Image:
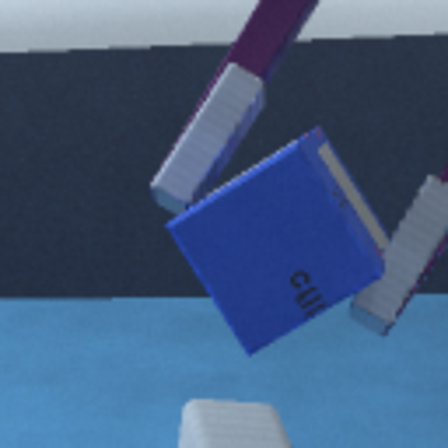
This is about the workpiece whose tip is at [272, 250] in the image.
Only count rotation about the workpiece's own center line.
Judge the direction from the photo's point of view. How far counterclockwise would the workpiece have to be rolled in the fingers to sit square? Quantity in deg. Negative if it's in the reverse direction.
28
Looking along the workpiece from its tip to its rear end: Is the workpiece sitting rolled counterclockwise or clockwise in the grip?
Clockwise
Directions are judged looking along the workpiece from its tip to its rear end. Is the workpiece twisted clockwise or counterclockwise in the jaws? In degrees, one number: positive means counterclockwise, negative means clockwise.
-28
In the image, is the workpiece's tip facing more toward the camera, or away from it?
Toward
